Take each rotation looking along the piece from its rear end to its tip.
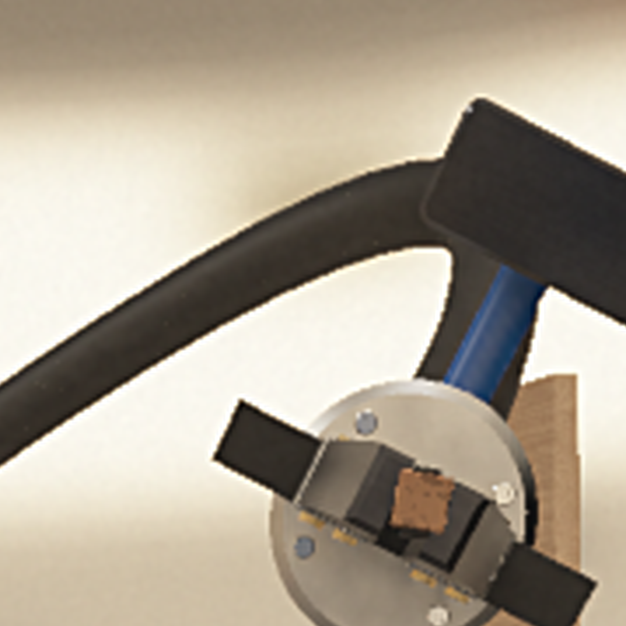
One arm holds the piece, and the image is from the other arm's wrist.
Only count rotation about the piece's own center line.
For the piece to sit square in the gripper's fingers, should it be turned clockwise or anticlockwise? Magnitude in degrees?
anticlockwise, 17°
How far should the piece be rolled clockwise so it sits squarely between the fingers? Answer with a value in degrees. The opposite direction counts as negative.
-17
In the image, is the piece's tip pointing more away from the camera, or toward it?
toward
